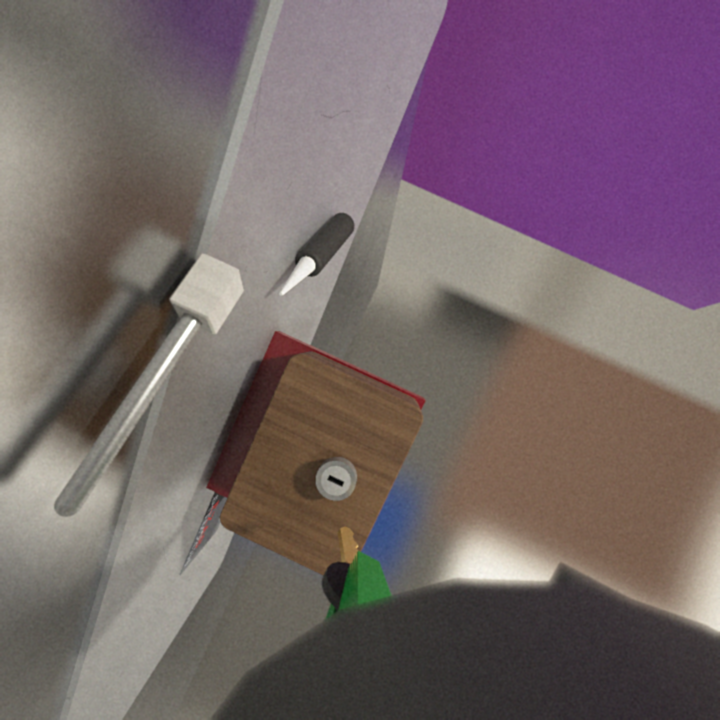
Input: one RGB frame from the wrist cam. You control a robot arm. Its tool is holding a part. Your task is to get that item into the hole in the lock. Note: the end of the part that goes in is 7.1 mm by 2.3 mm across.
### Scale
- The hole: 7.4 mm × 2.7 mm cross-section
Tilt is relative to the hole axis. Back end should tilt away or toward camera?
toward

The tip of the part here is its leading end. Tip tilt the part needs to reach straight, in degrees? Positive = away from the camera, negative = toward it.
+2°

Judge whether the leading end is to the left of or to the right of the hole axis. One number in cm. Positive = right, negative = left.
0.95

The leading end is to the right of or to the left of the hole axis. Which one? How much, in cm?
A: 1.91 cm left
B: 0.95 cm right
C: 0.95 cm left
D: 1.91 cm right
B

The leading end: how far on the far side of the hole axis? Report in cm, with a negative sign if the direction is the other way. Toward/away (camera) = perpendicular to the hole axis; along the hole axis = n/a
1.19

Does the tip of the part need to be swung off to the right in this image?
Yes.
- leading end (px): [346, 530]
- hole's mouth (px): [335, 480]
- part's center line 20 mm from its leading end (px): [351, 559]
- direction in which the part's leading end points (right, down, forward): [-0.12, -0.14, 0.98]
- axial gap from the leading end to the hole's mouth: 1.73 cm
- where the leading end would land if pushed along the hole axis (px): [349, 512]
